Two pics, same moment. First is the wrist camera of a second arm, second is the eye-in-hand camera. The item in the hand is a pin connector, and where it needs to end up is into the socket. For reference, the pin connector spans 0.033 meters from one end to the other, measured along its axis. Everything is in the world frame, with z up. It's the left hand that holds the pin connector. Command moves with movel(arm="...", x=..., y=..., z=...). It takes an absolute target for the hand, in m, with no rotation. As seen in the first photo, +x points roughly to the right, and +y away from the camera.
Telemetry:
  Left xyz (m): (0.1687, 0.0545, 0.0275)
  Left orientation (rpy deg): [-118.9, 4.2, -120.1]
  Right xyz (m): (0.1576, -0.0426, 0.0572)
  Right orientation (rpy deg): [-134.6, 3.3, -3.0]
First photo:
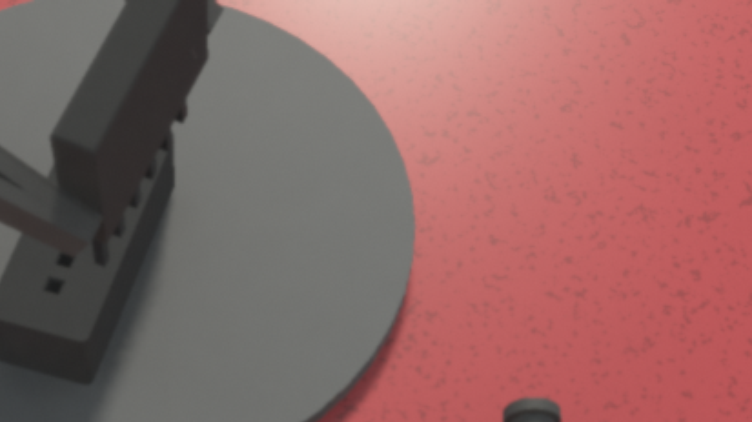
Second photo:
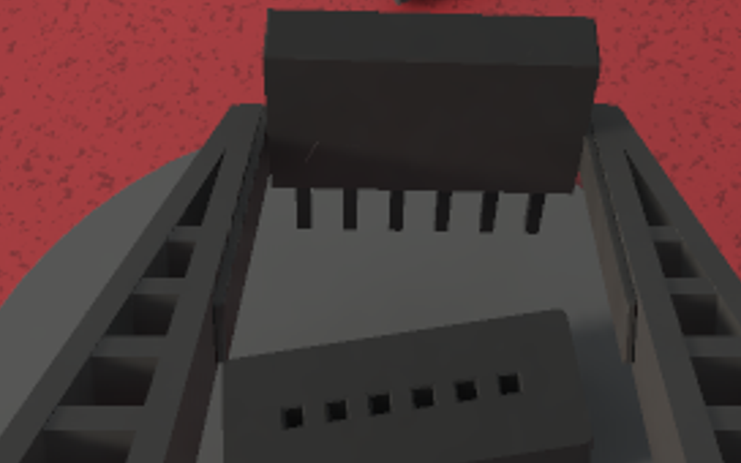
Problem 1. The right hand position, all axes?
(0.1576, -0.0426, 0.0572)
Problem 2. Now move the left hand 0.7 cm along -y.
movel(arm="left", x=0.1687, y=0.0475, z=0.0275)
